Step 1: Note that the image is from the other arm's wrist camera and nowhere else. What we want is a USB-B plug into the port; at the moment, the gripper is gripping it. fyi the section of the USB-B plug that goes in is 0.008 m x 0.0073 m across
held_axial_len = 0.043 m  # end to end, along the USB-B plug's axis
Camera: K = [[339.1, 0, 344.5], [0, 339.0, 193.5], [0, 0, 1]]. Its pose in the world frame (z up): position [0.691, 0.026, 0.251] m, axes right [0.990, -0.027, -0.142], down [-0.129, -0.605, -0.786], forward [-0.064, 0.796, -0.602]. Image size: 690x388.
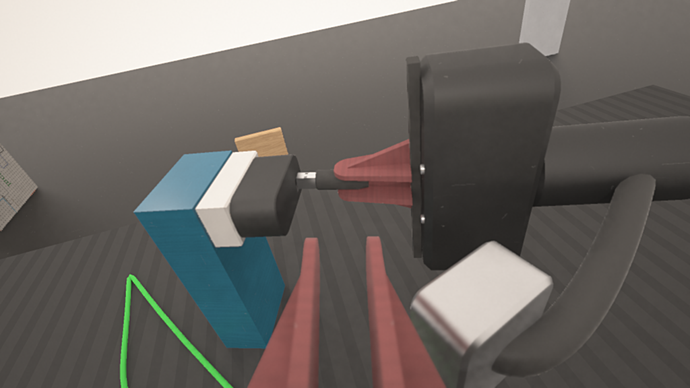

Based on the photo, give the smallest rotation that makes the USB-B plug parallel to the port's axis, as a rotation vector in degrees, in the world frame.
[0, -3, 0]
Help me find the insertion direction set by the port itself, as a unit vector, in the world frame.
[-0.99, 0.12, 0.00]
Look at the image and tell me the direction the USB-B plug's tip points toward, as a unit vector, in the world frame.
[-0.99, 0.11, 0.06]
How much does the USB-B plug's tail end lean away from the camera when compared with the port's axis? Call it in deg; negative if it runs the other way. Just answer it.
2
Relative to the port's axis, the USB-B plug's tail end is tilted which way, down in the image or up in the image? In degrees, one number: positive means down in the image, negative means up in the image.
3
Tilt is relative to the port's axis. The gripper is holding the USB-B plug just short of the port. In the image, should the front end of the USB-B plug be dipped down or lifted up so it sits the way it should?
down
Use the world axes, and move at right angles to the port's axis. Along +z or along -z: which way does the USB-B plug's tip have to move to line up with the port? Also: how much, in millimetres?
1.5 mm -z
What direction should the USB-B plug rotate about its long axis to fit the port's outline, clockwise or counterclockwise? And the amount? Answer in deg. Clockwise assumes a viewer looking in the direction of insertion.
Can't tell exactly from this view: probably between 27 deg clockwise and 9 deg counterclockwise. I'd look again from closer, or from another side.
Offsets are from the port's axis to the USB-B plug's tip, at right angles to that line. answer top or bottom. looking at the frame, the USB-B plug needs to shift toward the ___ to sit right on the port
bottom
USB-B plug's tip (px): (297, 180)
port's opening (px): (297, 182)
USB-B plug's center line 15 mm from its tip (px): (321, 179)
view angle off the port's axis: 73 deg
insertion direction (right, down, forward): [-0.99, 0.06, 0.16]
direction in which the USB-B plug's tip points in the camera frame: [-0.99, 0.01, 0.12]
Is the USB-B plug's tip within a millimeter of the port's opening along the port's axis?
yes
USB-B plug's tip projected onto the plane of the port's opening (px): (297, 180)
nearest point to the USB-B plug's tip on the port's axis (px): (298, 182)
